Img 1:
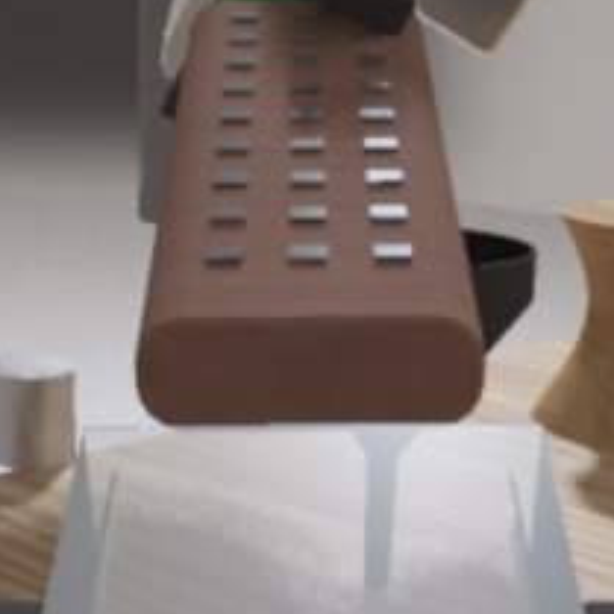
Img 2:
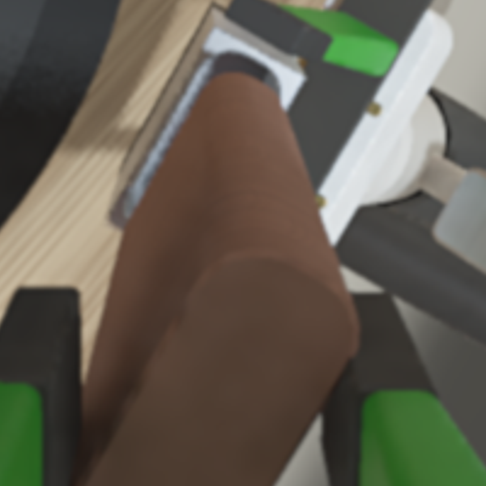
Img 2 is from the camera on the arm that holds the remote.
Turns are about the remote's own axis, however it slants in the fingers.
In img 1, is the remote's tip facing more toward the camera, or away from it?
toward

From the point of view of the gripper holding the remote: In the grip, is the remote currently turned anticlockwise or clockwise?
clockwise
